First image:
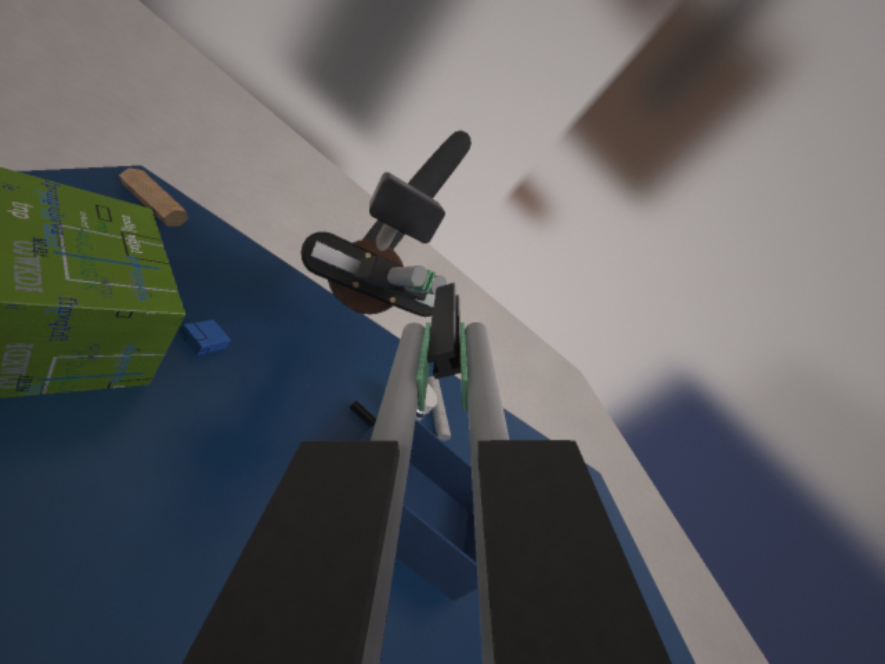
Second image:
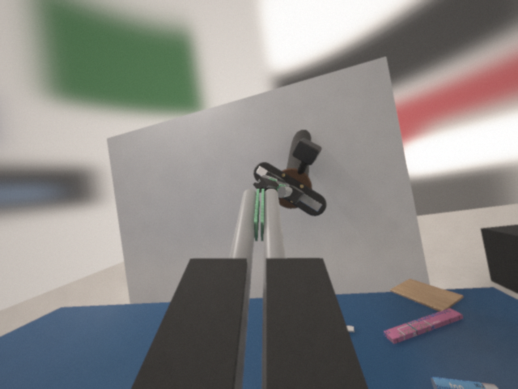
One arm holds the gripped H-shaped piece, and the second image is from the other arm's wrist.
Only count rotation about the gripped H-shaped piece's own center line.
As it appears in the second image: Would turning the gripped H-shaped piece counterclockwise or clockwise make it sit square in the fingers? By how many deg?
17° counterclockwise
